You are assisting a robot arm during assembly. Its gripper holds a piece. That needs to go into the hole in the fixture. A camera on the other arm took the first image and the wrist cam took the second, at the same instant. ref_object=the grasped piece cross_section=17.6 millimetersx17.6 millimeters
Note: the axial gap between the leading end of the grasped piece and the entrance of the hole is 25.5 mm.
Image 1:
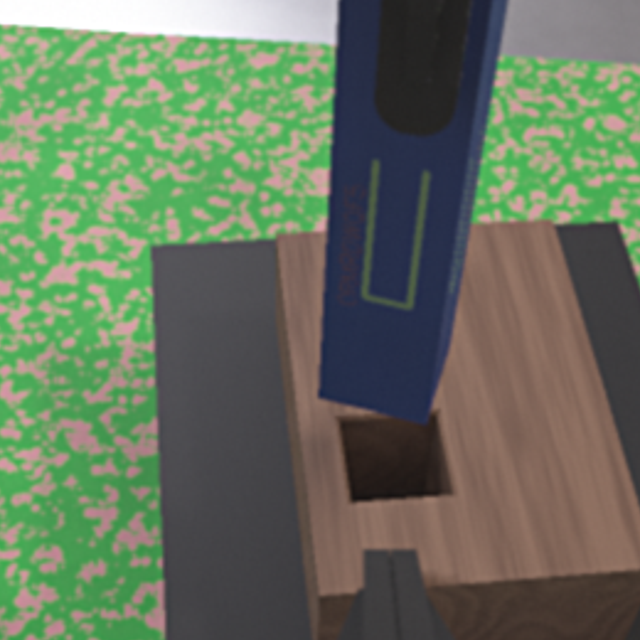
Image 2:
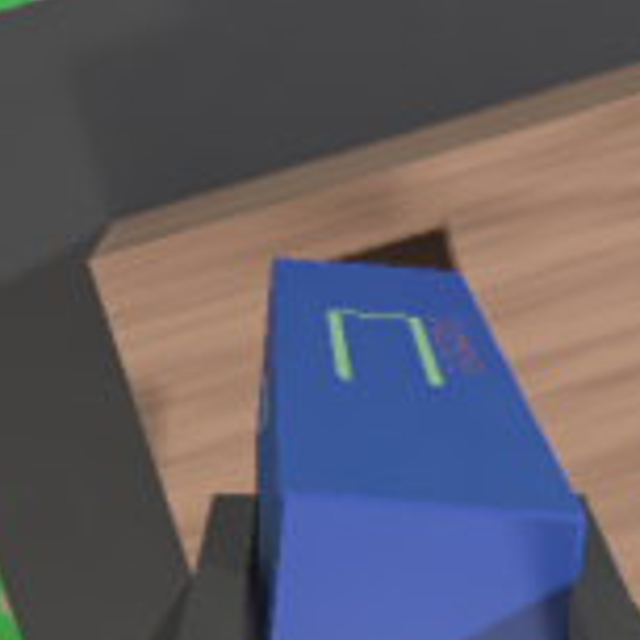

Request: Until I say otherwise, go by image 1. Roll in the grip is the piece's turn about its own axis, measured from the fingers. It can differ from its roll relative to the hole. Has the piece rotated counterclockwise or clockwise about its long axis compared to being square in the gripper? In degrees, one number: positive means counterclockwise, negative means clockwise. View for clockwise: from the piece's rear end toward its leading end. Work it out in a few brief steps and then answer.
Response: Across its leading end, its midline runs from (332, 360) to (438, 386)
Square in the fingers, that would run from (331, 364) to (439, 382)
So it's rolled about 5° clockwise
Final answer: -5

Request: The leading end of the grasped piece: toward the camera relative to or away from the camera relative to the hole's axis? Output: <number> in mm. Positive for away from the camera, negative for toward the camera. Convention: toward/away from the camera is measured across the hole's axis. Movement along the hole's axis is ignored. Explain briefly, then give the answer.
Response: Leading end at (385, 373), hole at (395, 455)
Gap along the axis ≈ 25.5 mm
Pushed straight in, it lands at (375, 466)
Its miss has a component of 12.9 px toward the camera
Scale that way ≈ 4.55 px/mm
Offset = 12.9 / 4.55 = 2.8 mm
Final answer: -2.8

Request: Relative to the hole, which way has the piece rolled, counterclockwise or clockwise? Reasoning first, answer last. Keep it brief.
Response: Across its leading end, its midline runs from (332, 360) to (438, 386)
Matched to the hole, that would run from (331, 376) to (439, 370)
So it's rolled about 22° clockwise
Final answer: clockwise

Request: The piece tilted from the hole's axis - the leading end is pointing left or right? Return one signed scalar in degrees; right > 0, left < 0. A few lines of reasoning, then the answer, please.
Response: Leading end at (385, 373)
30 mm back along its center line: (401, 232)
If it were straight, that would be at (399, 237)
The difference has a component of 1.2 px right
At about 7.05 px/mm, that's 1.2 / 7.05 = 0.2 mm
Its rear end leans asin(0.2 / 30) = 0° that way
Final answer: 0

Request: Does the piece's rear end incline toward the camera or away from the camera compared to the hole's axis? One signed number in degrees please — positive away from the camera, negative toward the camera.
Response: 2

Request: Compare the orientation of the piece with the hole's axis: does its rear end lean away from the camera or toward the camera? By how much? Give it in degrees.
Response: away, 2°

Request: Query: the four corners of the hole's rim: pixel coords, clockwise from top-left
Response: (339, 418), (437, 412), (453, 493), (350, 501)

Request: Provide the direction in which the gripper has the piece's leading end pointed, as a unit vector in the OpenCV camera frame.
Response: [-0.05, 0.62, 0.79]

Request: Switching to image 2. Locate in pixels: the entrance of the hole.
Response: (383, 333)

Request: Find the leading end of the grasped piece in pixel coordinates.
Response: (357, 356)

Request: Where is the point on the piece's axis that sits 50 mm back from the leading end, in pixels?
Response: (388, 506)

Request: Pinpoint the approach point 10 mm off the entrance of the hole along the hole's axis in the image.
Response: (386, 353)

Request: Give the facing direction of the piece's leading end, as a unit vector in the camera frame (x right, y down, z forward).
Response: [-0.03, -0.20, 0.98]

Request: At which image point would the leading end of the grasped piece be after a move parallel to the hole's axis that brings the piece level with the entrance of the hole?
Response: (354, 305)

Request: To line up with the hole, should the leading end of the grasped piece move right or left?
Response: right

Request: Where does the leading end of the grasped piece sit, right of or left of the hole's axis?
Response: left
